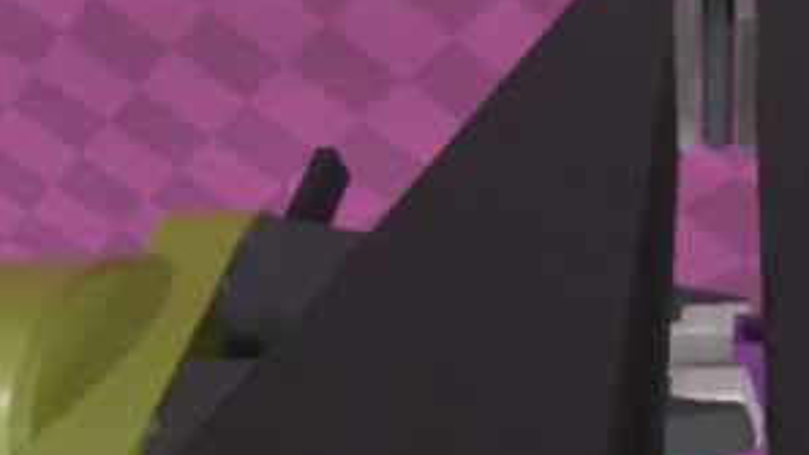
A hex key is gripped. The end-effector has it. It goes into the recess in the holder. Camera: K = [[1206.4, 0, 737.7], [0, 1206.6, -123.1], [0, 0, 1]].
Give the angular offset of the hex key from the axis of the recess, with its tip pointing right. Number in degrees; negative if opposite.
-1

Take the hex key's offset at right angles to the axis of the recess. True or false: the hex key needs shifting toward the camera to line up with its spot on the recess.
False

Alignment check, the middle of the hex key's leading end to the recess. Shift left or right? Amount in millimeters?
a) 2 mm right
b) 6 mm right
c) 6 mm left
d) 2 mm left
b

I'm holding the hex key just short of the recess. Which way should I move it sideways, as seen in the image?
Right.
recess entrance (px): x=754, y=329
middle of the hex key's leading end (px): x=718, y=140
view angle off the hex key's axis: 43°
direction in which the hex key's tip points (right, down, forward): [-0.01, 0.82, 0.57]
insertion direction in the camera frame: [0.01, 0.80, 0.60]

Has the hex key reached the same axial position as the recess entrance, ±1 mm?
no
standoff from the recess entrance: 66 mm
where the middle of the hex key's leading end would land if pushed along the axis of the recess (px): x=725, y=366
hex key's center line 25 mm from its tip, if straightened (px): x=714, y=28
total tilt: 2°
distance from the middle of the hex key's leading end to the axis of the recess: 10 mm
